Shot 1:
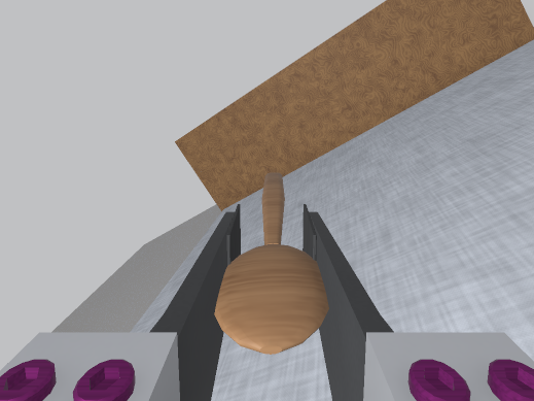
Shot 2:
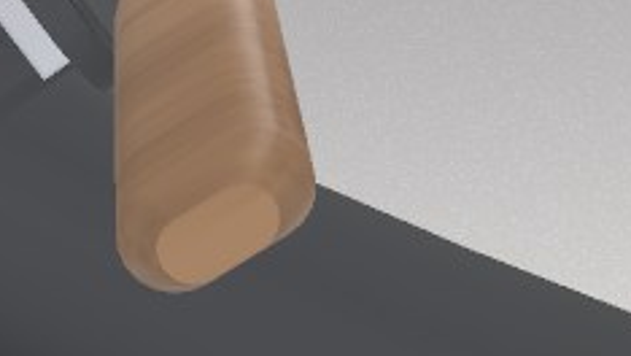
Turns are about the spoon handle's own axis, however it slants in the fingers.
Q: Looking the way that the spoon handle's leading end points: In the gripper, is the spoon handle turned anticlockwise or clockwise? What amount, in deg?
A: Anticlockwise, 3.1 degrees

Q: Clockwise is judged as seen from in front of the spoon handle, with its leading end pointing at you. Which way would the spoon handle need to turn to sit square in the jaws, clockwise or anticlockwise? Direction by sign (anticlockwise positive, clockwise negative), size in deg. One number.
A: 3.1

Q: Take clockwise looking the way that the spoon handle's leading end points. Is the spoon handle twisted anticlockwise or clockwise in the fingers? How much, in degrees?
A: Anticlockwise, 3.1 degrees

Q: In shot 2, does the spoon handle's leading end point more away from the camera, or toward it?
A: Toward

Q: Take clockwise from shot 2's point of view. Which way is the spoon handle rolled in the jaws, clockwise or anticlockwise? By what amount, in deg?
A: Clockwise, 3.1 degrees
